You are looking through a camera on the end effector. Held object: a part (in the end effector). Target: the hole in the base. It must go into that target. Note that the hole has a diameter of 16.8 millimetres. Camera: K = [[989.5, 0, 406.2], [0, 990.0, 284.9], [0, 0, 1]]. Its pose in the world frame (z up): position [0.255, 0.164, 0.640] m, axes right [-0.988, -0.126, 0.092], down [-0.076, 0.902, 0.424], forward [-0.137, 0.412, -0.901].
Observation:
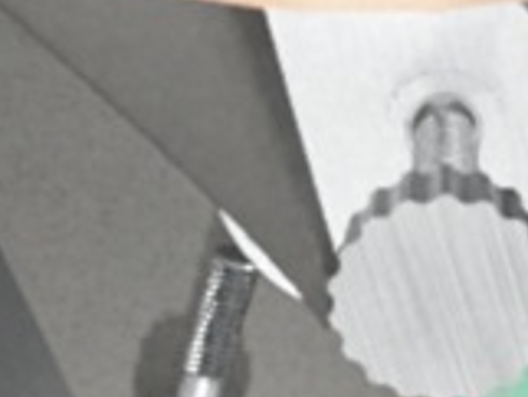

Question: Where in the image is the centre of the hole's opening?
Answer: (443, 131)
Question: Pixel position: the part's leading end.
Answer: (445, 141)
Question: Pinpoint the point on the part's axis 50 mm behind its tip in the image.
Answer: (444, 218)
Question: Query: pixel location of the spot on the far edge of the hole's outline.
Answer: (446, 162)
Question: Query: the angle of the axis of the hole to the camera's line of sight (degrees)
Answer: 18.3°
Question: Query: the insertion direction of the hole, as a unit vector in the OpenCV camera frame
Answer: [0.01, -0.46, 0.89]
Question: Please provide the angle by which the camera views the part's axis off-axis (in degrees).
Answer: 17.7°
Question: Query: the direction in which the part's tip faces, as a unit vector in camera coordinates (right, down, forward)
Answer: [0.04, -0.44, 0.90]
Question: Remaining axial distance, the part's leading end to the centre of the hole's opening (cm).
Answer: Can't tell exactly from this far: roughly 0.00 to 2.40 cm. A closer look would settle it.
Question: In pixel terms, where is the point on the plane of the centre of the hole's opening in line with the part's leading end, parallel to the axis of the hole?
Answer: (444, 128)
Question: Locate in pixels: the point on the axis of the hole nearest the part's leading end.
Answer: (444, 145)
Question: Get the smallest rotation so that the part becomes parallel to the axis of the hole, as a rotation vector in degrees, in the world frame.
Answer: [-1, -2, 0]
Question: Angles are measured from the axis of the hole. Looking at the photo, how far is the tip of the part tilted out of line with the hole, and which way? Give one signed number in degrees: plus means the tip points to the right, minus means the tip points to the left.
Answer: 1.6°
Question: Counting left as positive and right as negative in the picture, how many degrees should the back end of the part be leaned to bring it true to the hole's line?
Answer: -1.6°
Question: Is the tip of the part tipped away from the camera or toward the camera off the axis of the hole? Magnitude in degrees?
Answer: Away, 1.3°
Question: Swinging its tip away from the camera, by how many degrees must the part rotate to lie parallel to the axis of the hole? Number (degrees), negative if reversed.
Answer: -1.3
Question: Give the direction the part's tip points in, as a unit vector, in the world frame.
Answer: [-0.13, -0.03, -0.99]
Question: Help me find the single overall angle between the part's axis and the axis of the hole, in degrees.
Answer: 2.0°
